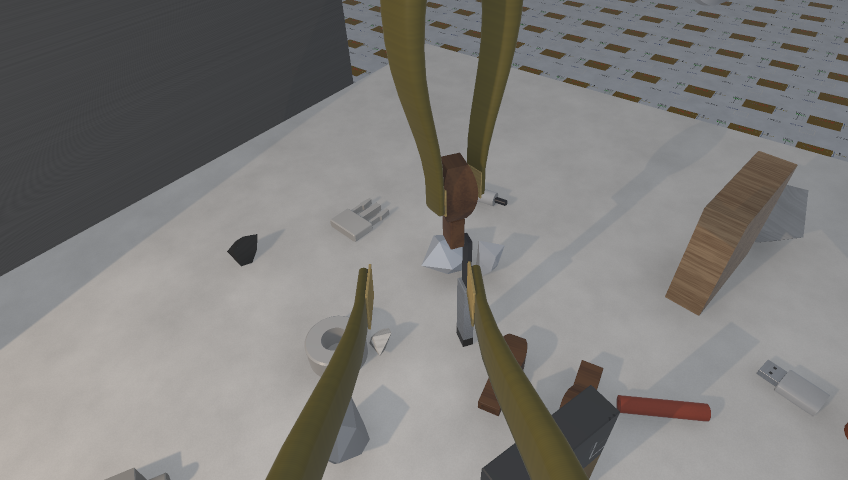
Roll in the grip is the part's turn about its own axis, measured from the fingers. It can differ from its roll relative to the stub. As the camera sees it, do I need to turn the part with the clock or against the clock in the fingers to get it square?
against
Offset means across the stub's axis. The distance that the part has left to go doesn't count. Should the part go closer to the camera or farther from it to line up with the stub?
Farther
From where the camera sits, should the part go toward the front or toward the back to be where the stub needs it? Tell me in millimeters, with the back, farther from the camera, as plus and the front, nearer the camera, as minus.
+2.5 mm
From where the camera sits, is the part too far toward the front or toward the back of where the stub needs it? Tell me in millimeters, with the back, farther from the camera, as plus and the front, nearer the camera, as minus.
-2.5 mm
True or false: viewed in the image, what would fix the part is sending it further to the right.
True
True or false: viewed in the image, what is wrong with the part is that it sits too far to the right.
False
